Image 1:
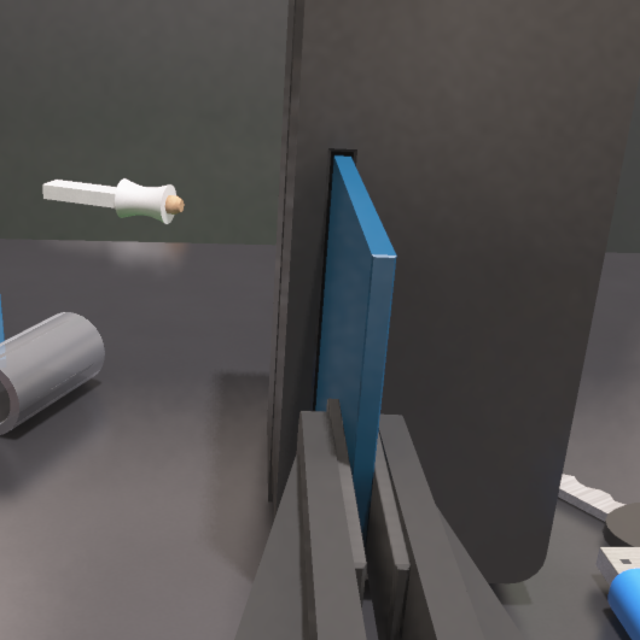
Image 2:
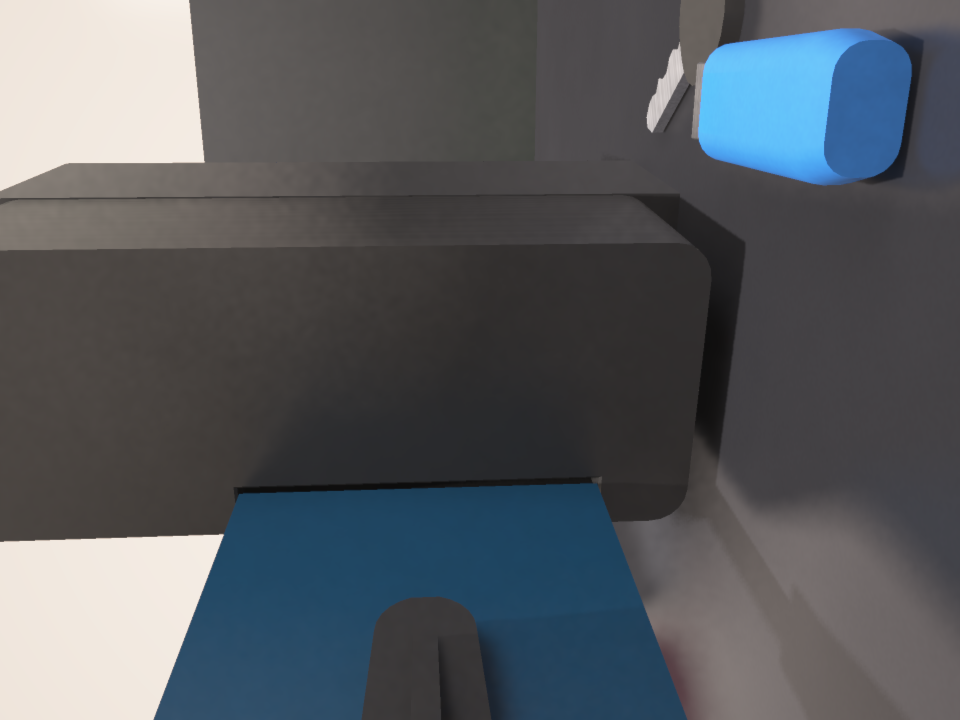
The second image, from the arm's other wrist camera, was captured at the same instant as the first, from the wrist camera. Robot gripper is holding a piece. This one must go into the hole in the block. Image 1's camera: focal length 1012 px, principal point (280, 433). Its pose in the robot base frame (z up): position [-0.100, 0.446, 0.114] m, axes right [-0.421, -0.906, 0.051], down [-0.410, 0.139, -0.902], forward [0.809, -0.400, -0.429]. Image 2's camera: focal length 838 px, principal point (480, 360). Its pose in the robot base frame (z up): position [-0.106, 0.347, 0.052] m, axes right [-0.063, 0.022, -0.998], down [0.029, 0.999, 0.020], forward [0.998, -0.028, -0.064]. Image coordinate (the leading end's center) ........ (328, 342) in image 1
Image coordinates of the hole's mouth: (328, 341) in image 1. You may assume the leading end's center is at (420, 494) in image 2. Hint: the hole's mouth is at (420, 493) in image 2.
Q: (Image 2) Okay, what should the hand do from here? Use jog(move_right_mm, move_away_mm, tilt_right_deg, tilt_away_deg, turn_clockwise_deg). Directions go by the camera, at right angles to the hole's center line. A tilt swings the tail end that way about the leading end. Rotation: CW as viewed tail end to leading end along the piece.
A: jog(0.0, 0.0, 0, 0, 0)

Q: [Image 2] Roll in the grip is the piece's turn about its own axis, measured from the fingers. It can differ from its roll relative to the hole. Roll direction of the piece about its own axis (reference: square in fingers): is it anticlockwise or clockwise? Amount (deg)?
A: 0°
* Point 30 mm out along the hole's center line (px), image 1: (340, 413)
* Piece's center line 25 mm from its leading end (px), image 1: (339, 400)
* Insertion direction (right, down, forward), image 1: [-0.02, -0.43, 0.90]
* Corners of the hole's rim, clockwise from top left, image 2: (236, 489), (599, 478), (597, 496), (238, 507)
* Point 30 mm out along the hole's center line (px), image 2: (420, 602)
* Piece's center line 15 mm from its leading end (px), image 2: (420, 543)
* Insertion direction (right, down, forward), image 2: [-0.07, -0.38, 0.92]
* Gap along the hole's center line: 0.5 mm
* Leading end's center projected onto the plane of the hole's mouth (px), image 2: (420, 493)
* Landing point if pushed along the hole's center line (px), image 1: (328, 341)

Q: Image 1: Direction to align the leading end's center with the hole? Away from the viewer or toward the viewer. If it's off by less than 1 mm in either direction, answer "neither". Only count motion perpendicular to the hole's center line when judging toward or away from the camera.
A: neither
